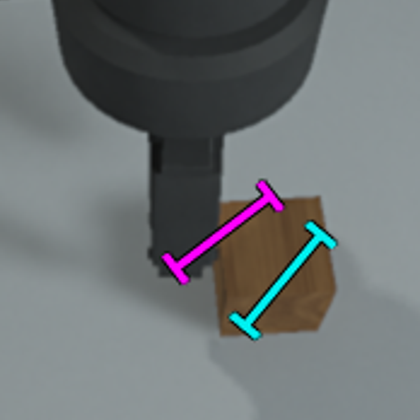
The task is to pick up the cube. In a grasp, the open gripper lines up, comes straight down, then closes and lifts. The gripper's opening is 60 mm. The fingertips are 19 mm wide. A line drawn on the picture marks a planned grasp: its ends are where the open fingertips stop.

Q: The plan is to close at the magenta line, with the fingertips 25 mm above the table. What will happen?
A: It slips out as the fingers close.
